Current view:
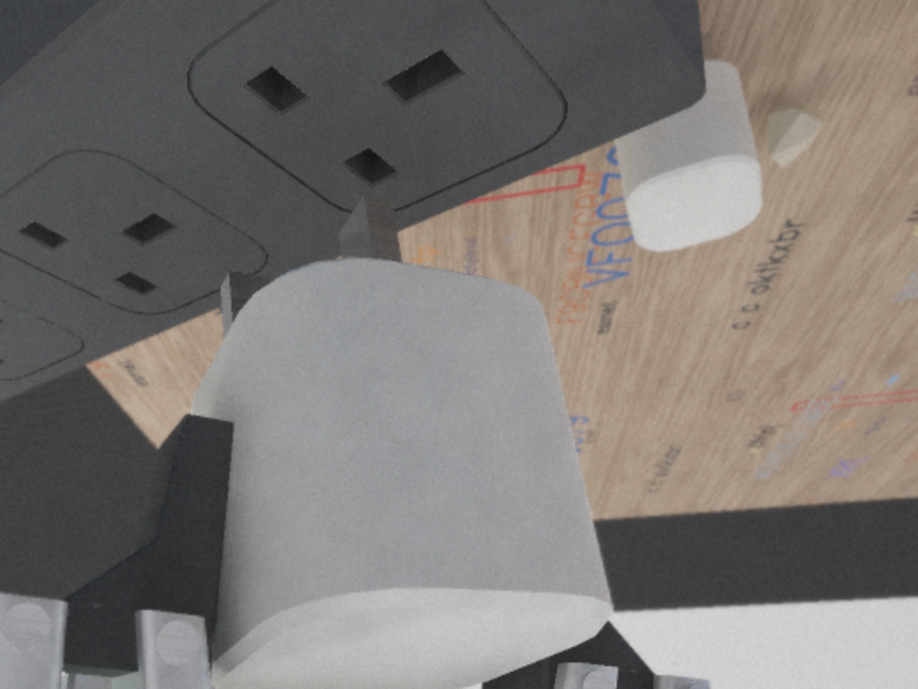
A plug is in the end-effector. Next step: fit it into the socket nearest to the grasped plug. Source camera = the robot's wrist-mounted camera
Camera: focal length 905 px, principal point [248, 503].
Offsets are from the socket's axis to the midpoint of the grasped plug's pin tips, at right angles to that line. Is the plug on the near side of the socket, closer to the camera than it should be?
No
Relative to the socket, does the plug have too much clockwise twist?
No.
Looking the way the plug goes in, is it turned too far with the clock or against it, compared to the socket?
Against it
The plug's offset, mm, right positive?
-5 mm
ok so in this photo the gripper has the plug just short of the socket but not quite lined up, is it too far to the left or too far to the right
too far to the left
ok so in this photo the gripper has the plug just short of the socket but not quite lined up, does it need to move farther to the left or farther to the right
farther to the right
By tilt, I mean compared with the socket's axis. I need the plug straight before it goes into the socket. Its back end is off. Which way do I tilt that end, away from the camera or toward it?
Away from the camera.
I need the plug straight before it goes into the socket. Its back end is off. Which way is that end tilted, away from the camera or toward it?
Toward the camera.
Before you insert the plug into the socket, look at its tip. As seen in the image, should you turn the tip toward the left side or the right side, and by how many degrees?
The right side, 8 degrees
